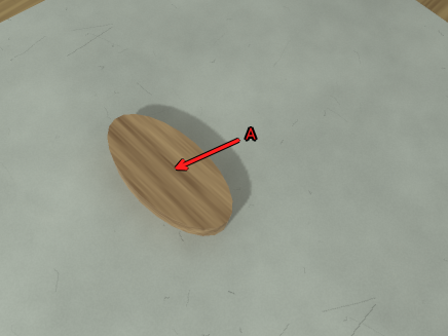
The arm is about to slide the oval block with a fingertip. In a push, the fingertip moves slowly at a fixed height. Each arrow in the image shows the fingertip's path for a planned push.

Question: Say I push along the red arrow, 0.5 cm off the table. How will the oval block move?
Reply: It slides along with almost no turn.
